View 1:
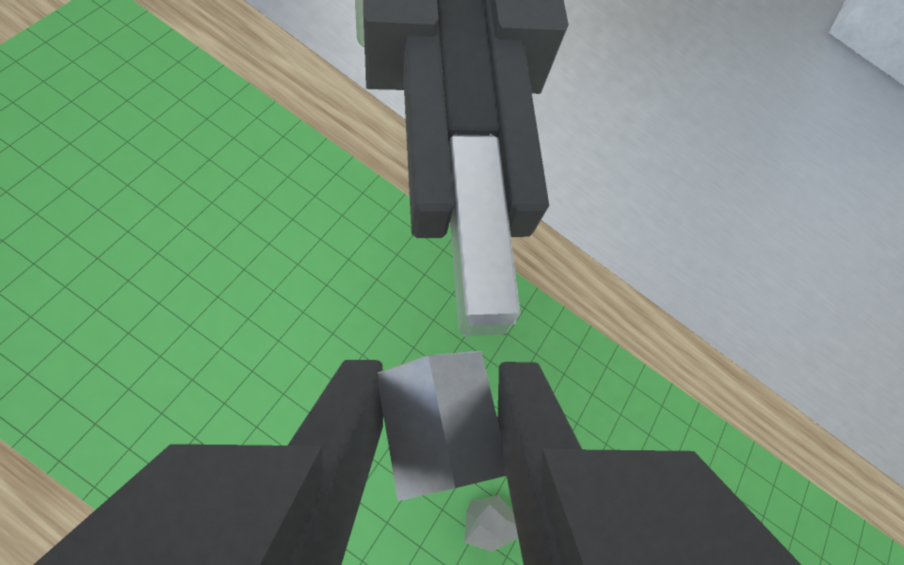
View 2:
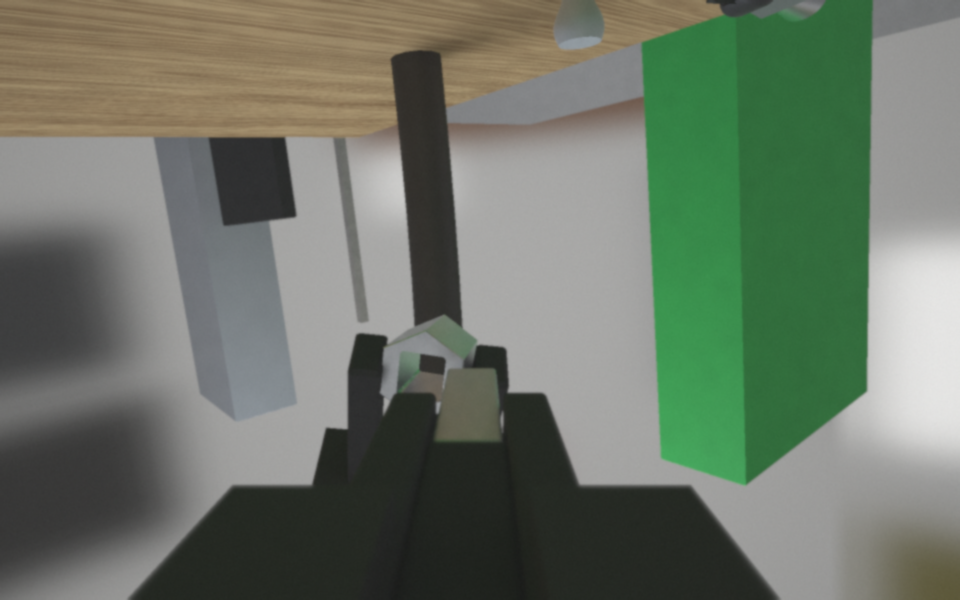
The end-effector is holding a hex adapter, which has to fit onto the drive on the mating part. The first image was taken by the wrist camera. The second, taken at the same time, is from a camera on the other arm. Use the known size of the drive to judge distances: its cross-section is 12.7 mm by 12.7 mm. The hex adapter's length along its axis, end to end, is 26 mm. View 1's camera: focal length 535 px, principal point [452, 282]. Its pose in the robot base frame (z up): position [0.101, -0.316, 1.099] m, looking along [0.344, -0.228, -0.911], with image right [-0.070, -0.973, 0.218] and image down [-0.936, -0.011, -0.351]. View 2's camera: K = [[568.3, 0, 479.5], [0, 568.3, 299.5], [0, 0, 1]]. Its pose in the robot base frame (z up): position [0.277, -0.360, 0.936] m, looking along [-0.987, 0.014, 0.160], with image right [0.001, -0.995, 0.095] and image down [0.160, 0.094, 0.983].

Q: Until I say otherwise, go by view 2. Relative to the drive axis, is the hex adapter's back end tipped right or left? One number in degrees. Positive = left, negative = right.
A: -8

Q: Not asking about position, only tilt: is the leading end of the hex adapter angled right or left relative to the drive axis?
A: left

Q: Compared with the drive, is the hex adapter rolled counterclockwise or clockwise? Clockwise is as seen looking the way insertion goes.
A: counterclockwise

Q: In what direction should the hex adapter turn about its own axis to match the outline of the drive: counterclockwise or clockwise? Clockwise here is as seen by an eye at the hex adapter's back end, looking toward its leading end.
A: clockwise

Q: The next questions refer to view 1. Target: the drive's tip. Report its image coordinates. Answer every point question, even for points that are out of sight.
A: [489, 330]

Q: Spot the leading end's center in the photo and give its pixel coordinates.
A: [430, 367]

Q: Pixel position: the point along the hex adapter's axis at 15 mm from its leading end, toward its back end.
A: [443, 434]

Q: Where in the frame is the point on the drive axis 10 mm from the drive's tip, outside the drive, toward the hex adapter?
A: [493, 373]

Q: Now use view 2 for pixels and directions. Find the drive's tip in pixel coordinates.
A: [471, 389]

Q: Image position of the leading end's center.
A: [420, 376]

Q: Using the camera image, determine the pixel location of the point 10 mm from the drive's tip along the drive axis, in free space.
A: [472, 379]

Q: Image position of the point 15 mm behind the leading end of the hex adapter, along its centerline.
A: [432, 363]

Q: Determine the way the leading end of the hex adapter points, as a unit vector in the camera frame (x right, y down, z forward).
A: [-0.14, 0.14, -0.98]

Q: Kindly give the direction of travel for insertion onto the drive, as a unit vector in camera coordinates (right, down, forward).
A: [0.00, 0.15, -0.99]

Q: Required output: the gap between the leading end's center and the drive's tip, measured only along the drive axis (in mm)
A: 7.8

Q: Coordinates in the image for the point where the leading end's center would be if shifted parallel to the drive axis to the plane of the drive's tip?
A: [417, 385]

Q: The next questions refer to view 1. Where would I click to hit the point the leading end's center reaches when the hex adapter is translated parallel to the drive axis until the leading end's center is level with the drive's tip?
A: [428, 334]

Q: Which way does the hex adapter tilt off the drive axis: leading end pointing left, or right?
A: left

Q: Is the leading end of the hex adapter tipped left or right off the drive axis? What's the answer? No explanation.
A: left
